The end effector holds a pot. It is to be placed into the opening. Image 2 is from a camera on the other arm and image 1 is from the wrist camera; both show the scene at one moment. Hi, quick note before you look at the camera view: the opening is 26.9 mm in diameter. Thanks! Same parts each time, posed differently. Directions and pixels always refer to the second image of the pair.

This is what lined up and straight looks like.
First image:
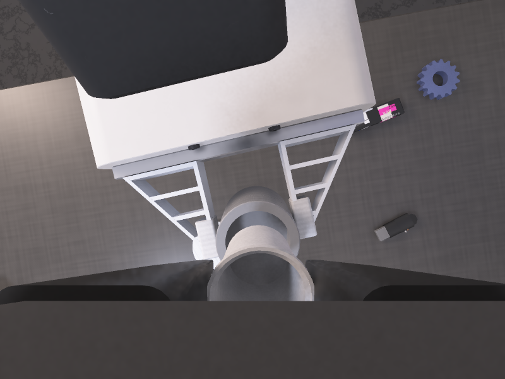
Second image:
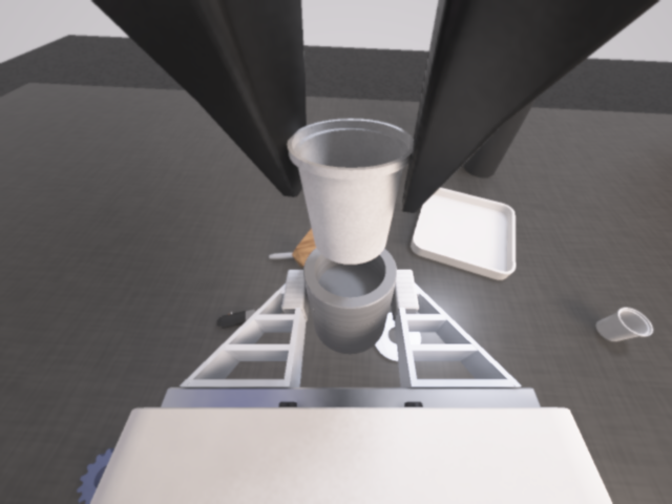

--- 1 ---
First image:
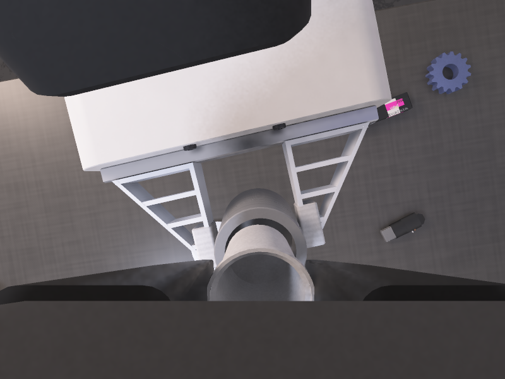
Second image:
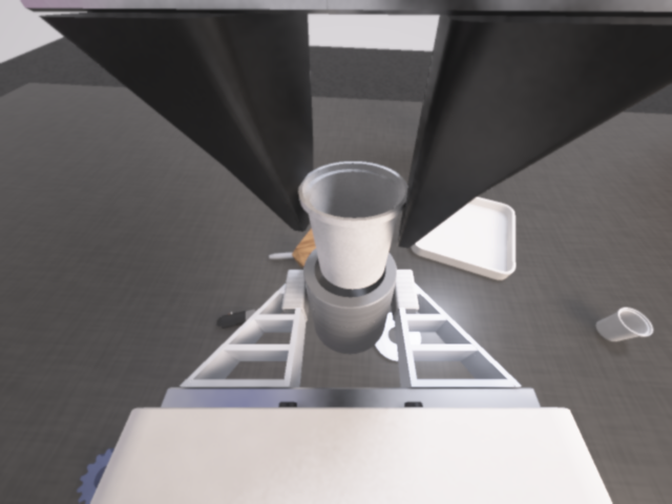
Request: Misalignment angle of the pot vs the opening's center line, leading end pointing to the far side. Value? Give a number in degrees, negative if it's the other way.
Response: 0

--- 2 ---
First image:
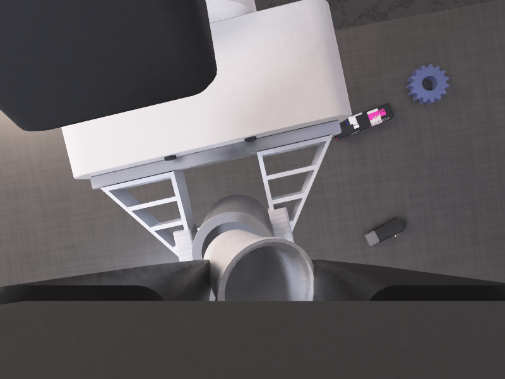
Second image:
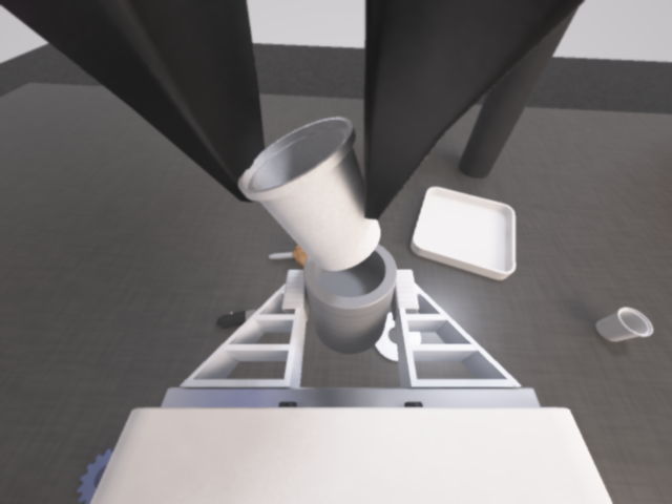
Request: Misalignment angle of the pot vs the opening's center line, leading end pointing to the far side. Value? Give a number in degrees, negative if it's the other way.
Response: 1
